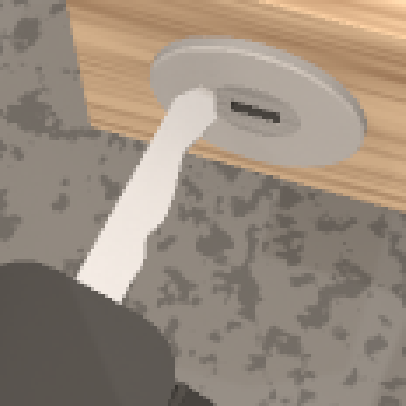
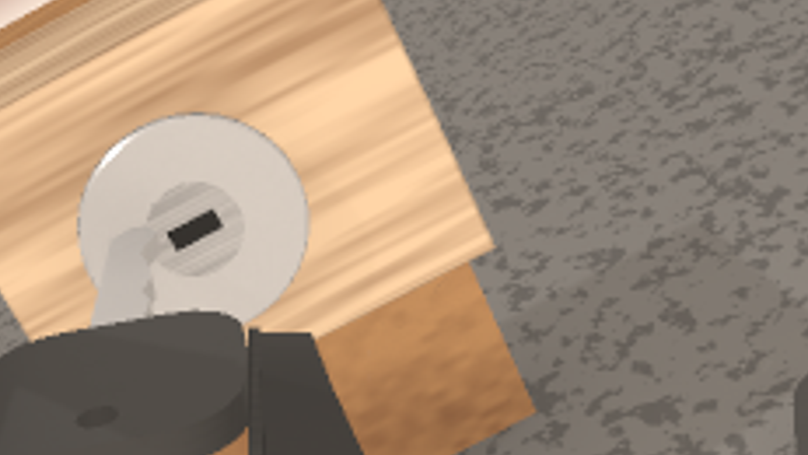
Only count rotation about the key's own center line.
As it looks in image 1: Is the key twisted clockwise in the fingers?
no
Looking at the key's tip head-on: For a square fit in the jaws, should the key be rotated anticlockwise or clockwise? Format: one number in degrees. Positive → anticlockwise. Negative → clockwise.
11
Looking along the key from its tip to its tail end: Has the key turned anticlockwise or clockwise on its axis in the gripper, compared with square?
clockwise
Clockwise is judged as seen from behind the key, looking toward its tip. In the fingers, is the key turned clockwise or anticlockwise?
anticlockwise
